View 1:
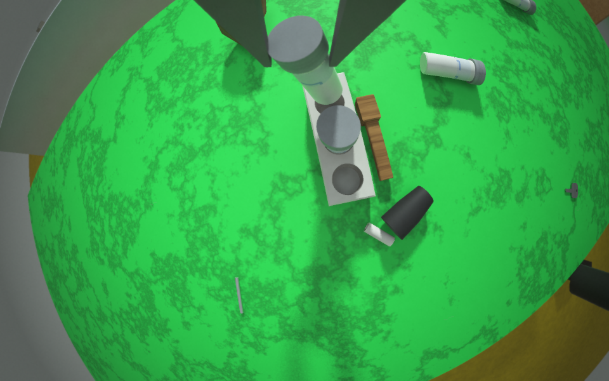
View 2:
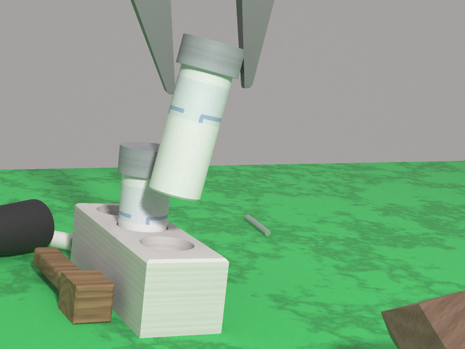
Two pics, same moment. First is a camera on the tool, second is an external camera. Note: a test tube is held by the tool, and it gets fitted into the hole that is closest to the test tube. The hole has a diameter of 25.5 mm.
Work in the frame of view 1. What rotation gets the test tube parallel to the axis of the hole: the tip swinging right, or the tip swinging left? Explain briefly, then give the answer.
Tip at (326, 90)
50 mm back along its center line: (306, 57)
If it were straight, that would be at (321, 54)
The difference has a component of 15.2 px left
At about 1.81 px/mm, that's 15.2 / 1.81 = 8.4 mm
Its tail end leans asin(8.4 / 50) = 10° that way, so its tip points right
Answer: left
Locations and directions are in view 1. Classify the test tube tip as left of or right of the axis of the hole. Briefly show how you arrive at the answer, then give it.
Tip at (326, 90), hole at (329, 102)
Gap along the axis ≈ 23.5 mm
Pushed straight in, it lands at (328, 101)
Its miss has a component of 1.1 px left
Scale that way ≈ 1.18 px/mm
Offset = 1.1 / 1.18 = 0.9 mm
Answer: left
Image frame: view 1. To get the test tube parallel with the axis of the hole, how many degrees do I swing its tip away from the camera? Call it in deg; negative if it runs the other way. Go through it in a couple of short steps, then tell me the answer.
Tip at (326, 90)
50 mm back along its center line: (306, 57)
If it were straight, that would be at (321, 54)
The difference has a component of 0.6 px towards the camera
At about 1.43 px/mm, that's 0.6 / 1.43 = 0.4 mm
Its tail end leans asin(0.4 / 50) = 0° that way
Answer: 0
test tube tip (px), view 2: (174, 194)
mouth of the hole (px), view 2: (166, 243)
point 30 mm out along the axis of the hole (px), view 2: (173, 179)
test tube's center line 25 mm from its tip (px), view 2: (188, 141)
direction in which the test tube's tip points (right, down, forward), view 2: [-0.26, 0.96, 0.10]
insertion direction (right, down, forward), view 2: [-0.11, 0.98, 0.16]
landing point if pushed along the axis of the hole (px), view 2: (169, 243)
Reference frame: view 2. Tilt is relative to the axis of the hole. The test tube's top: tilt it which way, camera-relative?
Toward the camera.
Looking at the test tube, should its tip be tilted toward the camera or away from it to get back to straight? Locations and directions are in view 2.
away
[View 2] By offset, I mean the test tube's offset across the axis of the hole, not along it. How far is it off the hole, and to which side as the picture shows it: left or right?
1.1 mm to the right
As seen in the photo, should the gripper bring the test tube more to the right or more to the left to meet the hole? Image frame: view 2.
It should bring it more to the left.
